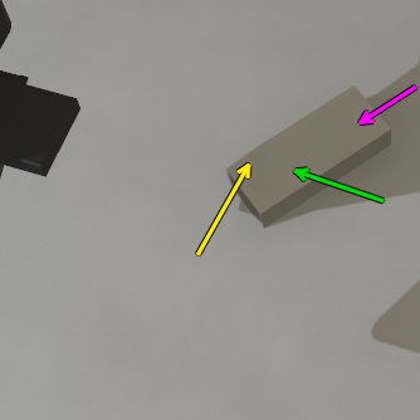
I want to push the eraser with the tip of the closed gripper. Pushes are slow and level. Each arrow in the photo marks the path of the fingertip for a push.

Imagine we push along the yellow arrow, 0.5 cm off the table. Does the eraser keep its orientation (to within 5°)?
No
